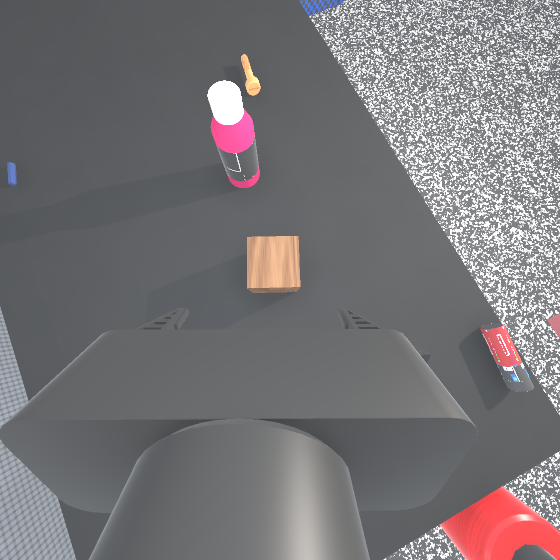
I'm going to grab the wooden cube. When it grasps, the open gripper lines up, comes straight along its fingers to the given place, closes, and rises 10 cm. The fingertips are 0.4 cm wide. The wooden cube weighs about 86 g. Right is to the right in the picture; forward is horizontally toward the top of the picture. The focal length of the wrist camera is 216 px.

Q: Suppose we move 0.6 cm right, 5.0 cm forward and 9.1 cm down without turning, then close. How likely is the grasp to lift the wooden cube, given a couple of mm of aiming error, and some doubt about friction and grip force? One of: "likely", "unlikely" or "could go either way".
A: likely

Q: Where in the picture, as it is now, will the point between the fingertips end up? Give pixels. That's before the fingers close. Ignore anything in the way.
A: (274, 266)

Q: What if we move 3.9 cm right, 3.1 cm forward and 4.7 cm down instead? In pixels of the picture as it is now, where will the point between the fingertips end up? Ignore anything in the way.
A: (310, 276)

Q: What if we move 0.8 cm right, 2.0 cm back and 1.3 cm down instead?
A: (275, 338)
